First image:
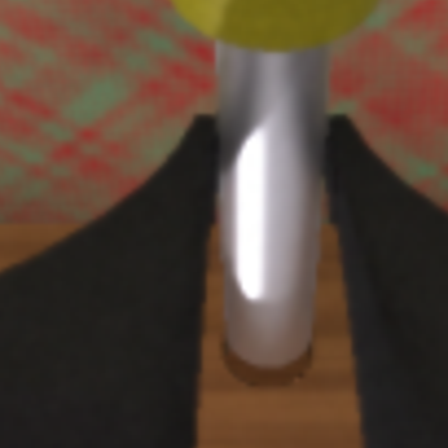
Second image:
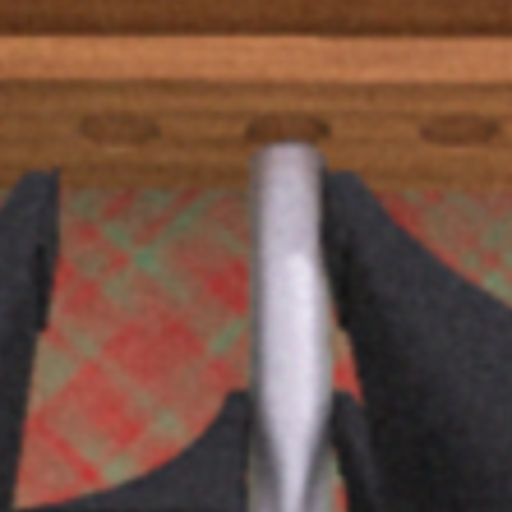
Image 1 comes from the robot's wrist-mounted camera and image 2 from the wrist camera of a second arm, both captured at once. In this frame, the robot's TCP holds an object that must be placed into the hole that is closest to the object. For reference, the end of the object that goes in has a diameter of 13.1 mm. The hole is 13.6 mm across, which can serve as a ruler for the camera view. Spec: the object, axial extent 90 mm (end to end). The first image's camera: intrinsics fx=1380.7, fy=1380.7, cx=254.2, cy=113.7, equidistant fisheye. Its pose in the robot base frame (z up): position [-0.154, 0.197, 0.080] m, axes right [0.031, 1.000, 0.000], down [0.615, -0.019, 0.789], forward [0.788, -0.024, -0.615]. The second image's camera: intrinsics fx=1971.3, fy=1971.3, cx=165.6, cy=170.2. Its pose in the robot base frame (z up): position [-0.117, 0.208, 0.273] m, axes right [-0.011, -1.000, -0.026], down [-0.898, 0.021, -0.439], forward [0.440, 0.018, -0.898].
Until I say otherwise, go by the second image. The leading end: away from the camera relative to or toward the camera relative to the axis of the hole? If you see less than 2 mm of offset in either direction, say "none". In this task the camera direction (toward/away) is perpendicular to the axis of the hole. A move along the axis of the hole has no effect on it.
none
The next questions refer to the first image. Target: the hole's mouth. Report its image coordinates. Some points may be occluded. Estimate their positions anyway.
[268, 345]
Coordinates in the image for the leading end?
[268, 335]
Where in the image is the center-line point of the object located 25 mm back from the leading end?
[270, 246]
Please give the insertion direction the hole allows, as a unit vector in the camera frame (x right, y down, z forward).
[0.00, 0.61, 0.79]
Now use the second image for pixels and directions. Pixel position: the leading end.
[287, 151]
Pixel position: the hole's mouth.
[287, 132]
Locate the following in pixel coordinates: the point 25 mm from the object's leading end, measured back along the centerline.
[289, 290]
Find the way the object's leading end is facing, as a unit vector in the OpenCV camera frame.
[0.02, -0.90, 0.44]
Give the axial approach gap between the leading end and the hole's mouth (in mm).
3.5
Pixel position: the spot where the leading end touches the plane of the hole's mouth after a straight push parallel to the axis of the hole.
[287, 132]
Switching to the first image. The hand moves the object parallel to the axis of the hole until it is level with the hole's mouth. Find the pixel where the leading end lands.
[268, 346]
